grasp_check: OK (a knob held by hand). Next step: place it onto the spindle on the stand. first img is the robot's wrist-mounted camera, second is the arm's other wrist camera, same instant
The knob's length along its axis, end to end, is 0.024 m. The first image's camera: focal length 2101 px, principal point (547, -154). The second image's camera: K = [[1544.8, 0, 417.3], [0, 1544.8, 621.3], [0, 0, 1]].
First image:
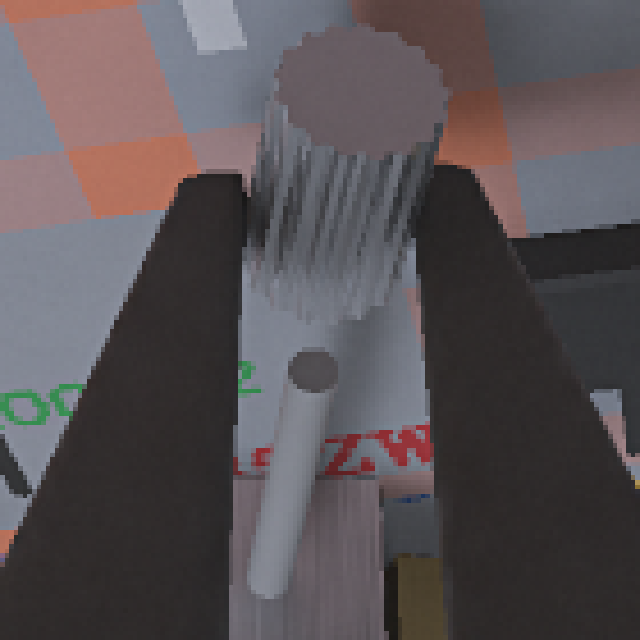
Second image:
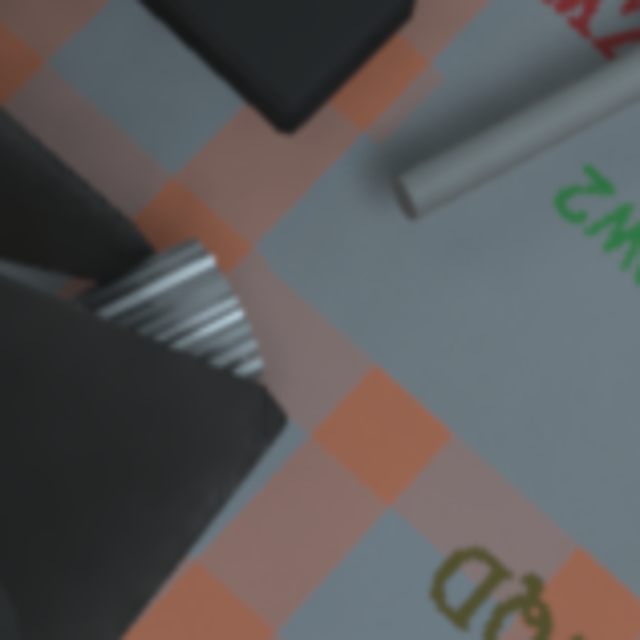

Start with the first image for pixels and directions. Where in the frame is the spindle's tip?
(313, 370)

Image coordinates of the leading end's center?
(320, 255)

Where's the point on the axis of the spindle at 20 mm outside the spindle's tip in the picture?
(338, 255)

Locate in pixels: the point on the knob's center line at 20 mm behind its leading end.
(355, 119)

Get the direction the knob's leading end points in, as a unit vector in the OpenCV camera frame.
[-0.22, 0.73, 0.64]

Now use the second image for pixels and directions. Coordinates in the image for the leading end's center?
(227, 307)

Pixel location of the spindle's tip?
(403, 198)

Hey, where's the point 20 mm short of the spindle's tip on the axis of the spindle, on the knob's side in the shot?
(244, 283)

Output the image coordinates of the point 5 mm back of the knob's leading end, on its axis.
(185, 329)

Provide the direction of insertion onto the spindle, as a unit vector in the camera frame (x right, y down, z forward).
[0.85, -0.50, 0.18]

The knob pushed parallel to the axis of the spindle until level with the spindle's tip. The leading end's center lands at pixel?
(416, 206)

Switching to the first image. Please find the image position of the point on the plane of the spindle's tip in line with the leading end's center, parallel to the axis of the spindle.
(293, 391)

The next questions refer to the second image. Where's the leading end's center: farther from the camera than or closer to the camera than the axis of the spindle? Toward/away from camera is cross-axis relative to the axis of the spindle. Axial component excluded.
closer

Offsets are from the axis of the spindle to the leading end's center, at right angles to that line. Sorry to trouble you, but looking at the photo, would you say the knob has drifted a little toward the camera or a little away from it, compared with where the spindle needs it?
toward

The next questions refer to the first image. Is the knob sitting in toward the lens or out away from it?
in

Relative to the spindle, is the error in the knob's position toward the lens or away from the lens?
Toward the lens
